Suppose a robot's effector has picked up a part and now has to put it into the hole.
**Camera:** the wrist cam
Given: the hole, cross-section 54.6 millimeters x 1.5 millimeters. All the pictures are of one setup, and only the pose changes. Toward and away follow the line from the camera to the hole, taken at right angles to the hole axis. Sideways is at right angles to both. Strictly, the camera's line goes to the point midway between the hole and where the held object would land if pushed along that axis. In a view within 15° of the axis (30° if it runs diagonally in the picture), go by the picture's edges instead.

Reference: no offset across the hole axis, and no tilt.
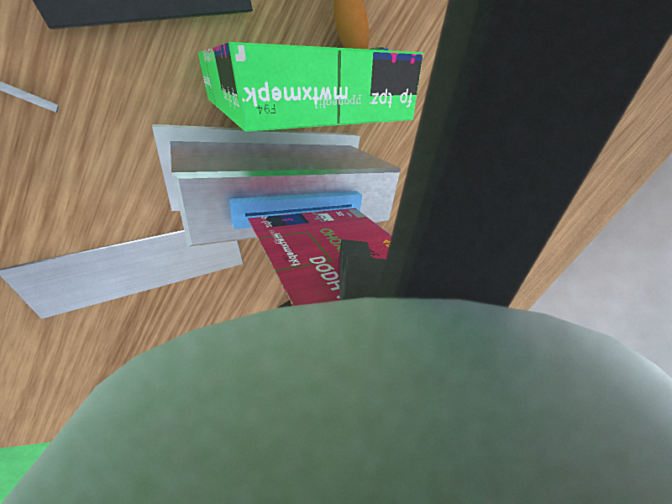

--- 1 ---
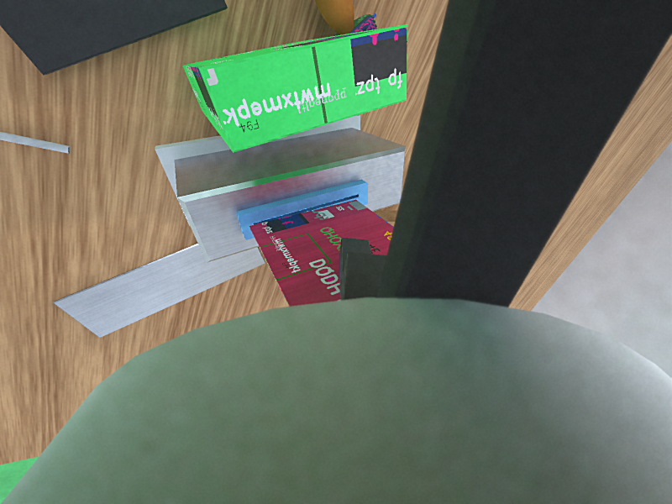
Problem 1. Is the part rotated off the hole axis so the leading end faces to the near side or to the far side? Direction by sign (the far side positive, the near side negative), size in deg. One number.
0
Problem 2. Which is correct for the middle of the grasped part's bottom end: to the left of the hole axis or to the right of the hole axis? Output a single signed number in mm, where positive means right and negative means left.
-2.2
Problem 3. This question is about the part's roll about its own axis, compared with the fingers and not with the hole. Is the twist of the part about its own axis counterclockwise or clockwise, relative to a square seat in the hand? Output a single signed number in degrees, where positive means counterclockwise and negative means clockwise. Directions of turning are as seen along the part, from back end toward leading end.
9

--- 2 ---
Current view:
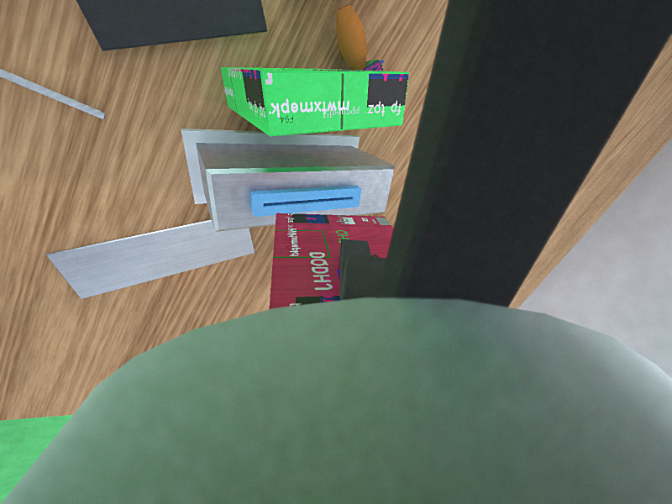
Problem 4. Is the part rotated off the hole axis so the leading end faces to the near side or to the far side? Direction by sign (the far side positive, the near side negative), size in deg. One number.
15
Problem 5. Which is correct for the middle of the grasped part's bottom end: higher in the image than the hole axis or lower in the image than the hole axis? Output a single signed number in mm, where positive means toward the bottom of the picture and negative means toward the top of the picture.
-2.0
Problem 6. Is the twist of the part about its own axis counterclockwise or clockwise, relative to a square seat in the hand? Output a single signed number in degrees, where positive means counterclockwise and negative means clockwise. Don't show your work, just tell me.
0

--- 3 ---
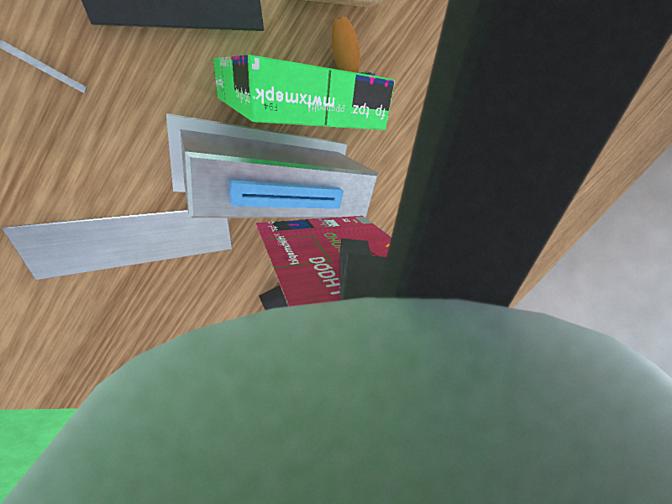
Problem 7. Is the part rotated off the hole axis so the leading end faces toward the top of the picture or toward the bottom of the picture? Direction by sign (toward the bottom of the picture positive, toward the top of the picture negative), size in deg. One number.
5
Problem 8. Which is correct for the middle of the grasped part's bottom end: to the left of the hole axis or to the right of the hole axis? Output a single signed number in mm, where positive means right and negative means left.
-0.2
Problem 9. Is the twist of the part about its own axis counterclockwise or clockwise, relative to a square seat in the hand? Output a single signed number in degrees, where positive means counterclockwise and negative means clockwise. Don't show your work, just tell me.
0

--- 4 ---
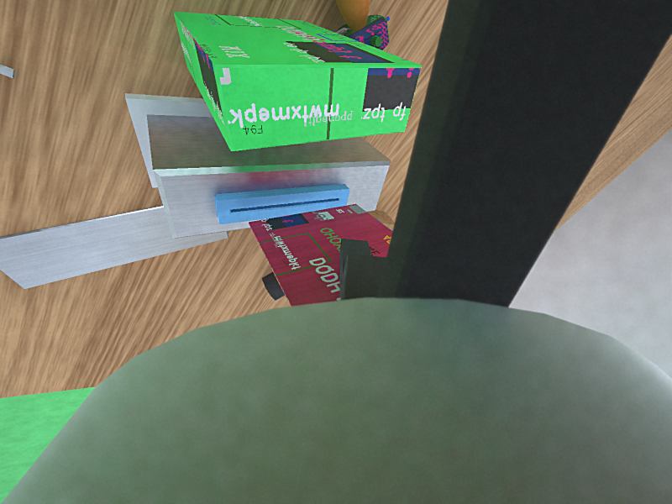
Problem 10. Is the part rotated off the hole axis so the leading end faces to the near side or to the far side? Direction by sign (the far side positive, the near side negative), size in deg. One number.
10
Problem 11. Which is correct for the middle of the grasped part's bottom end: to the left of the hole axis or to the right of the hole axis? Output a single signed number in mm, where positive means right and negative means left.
4.4
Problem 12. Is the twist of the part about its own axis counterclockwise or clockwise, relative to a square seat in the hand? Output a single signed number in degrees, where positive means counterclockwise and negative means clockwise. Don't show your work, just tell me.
4

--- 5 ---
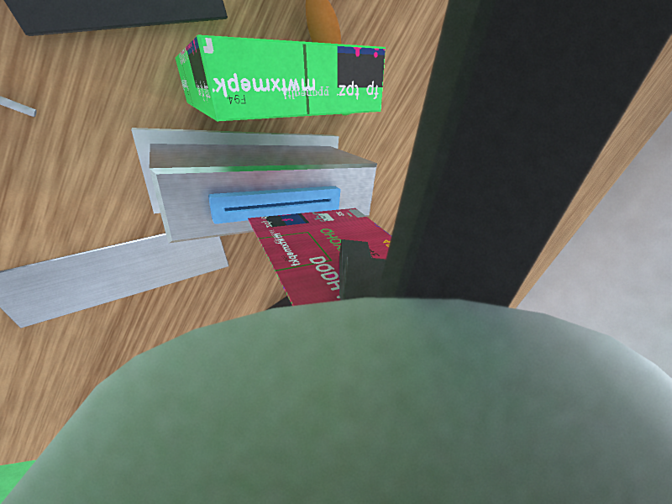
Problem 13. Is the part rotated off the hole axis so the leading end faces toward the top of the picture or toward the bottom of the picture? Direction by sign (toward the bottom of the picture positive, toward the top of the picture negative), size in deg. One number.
-2
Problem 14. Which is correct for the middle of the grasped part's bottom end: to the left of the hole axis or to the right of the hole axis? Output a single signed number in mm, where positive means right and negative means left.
6.7
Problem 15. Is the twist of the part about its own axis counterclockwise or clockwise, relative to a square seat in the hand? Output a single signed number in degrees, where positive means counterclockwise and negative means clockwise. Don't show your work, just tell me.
0

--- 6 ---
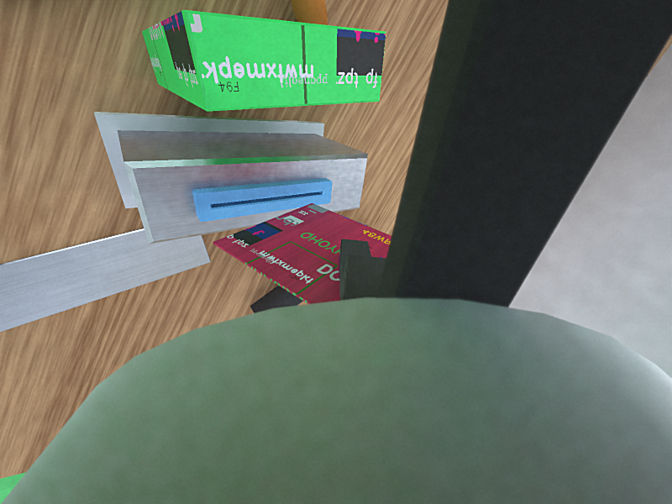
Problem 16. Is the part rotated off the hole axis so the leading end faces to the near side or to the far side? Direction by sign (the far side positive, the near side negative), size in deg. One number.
-13
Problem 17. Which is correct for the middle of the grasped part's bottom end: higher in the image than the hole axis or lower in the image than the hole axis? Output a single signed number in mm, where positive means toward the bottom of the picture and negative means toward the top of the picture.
8.0
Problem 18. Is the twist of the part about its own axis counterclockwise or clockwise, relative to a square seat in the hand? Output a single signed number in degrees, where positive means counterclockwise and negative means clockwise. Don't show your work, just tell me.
2

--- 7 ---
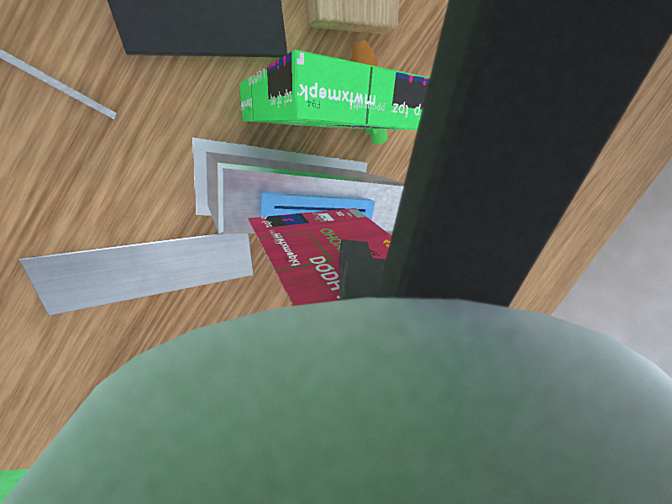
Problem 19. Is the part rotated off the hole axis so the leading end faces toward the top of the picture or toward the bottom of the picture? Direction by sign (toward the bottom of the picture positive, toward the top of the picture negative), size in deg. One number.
-8
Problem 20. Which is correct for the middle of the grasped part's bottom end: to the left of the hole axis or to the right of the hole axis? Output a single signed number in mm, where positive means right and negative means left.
-15.4
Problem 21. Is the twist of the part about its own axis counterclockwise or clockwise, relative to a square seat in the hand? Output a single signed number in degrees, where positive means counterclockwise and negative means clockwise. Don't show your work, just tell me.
0
